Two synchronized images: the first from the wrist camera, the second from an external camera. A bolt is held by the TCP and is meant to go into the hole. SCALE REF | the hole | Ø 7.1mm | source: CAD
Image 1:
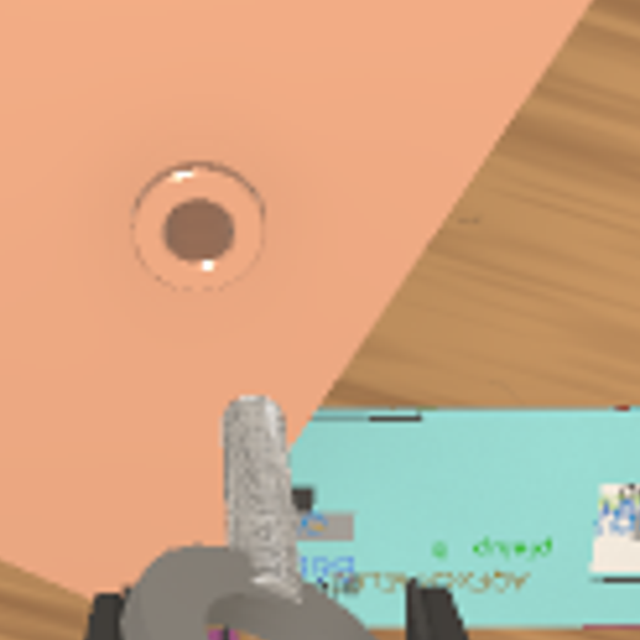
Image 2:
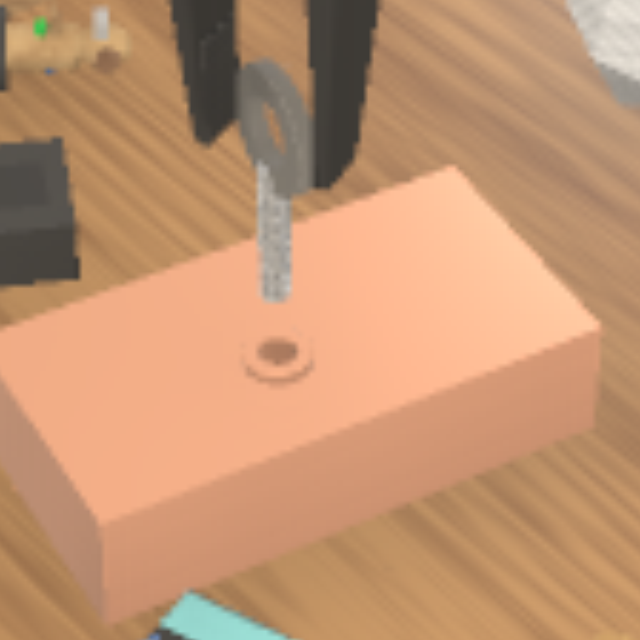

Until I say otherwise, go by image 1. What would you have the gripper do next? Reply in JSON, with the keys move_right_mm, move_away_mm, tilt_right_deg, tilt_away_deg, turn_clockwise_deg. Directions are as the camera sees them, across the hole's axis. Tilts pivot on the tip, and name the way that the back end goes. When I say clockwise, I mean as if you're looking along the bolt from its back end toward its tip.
{"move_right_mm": -4.3, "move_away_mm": -8.6, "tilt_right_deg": 0, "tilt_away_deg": 0, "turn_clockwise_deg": 0}
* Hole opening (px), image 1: (198, 233)
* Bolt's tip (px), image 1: (253, 421)
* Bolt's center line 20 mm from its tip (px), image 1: (261, 541)
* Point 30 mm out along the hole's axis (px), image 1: (202, 379)
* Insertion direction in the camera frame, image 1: [0.06, -0.51, 0.86]
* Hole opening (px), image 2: (278, 350)
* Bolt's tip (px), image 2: (274, 292)
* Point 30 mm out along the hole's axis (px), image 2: (277, 229)
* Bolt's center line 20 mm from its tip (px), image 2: (274, 207)
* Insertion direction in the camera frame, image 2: [0.00, 0.80, 0.60]
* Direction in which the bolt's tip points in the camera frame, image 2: [0.00, 0.80, 0.60]
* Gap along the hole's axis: 23.2 mm
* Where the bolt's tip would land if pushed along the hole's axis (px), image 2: (275, 385)
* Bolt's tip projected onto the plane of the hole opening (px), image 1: (244, 306)
